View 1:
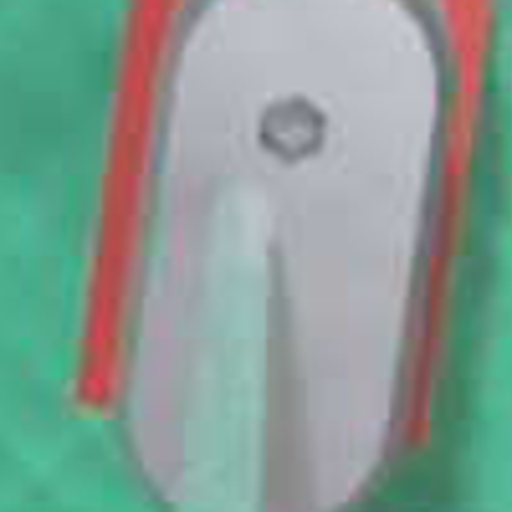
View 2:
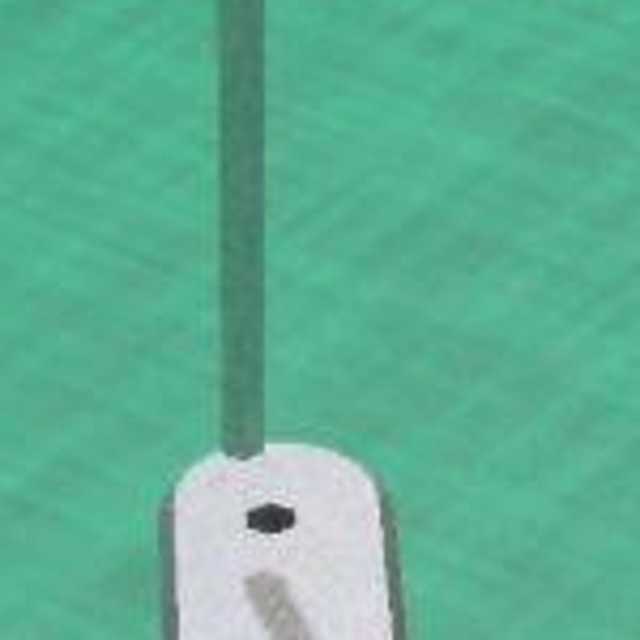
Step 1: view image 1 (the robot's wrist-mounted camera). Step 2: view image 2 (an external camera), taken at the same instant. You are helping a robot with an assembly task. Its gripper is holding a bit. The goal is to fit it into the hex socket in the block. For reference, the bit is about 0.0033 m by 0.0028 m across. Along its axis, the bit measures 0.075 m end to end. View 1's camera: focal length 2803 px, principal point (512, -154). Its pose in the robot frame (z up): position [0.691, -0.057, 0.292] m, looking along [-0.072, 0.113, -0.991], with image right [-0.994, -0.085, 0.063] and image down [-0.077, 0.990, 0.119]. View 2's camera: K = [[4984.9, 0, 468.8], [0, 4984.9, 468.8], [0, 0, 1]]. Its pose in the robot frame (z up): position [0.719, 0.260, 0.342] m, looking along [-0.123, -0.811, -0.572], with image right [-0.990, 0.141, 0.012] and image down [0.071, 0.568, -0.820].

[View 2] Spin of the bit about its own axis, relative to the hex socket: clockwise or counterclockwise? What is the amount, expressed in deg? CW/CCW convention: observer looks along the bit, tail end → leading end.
8.7 degrees counterclockwise
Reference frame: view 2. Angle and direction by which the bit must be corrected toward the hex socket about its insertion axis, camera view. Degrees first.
8.7° clockwise
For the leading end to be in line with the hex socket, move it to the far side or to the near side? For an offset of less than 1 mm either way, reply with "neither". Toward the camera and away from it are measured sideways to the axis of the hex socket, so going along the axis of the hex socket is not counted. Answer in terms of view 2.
Far side
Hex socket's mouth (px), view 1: (292, 130)
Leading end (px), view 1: (244, 210)
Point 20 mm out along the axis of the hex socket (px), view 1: (286, 221)
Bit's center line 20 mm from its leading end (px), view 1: (236, 311)
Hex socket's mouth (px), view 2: (270, 518)
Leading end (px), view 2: (242, 450)
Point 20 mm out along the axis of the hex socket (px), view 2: (267, 278)
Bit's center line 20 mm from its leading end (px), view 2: (240, 199)
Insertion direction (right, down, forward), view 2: [-0.01, 0.82, 0.57]
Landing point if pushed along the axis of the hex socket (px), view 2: (243, 543)
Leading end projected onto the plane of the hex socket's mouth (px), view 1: (249, 175)
